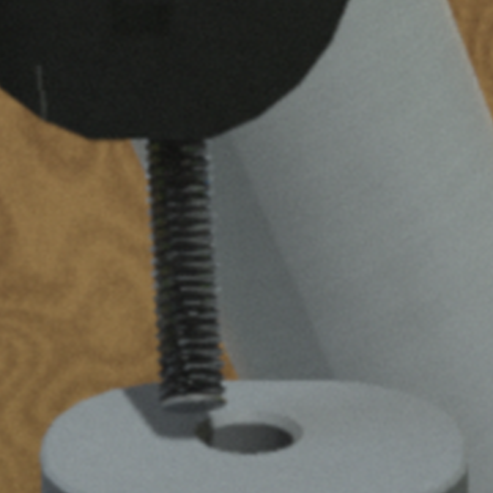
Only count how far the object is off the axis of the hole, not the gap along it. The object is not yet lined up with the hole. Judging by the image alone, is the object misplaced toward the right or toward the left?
Toward the left
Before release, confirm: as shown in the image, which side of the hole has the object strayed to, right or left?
Left
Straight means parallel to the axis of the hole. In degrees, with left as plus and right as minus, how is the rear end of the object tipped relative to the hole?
+3°
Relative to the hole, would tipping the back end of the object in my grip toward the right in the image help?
Yes
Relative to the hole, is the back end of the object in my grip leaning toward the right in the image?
No
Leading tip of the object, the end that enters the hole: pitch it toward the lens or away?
Away
